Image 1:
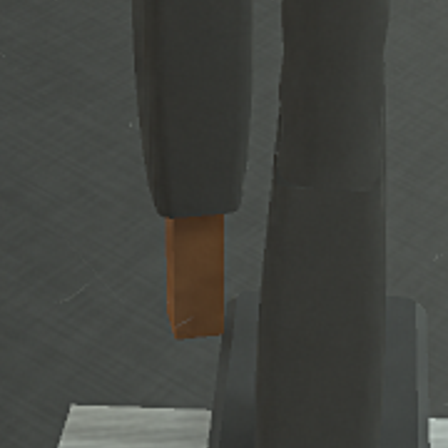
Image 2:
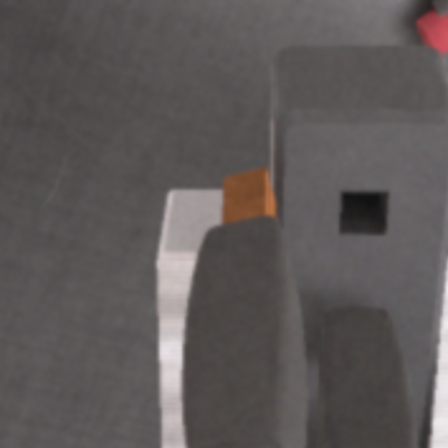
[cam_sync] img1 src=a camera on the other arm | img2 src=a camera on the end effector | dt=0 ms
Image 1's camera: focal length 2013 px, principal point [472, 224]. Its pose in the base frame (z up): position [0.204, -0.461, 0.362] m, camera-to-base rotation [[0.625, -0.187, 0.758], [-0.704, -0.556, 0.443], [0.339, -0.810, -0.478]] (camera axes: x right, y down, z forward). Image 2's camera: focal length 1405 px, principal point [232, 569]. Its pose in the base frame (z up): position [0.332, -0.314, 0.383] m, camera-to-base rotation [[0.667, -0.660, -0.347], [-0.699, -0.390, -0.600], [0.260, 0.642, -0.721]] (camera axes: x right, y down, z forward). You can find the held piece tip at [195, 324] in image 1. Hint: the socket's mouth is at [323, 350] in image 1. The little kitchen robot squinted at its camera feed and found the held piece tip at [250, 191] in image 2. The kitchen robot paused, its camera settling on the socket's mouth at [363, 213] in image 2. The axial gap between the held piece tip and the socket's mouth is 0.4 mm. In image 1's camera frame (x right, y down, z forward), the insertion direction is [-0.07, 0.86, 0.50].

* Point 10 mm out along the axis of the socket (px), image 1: [328, 243]
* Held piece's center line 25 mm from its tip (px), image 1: [192, 43]
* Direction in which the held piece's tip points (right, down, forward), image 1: [-0.06, 0.86, 0.50]
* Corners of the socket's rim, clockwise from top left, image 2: [341, 191], [389, 191], [385, 235], [338, 234]
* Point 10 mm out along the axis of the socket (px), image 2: [370, 266]
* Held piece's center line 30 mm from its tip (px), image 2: [245, 372]
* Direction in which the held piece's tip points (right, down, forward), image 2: [0.02, -0.65, 0.76]
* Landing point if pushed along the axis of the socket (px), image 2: [250, 189]
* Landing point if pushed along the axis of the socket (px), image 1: [195, 329]
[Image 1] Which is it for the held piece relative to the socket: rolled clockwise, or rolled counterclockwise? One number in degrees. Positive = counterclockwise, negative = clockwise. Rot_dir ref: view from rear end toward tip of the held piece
14.5
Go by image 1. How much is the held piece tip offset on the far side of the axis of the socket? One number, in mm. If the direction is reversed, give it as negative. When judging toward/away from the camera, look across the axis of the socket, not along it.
2.8
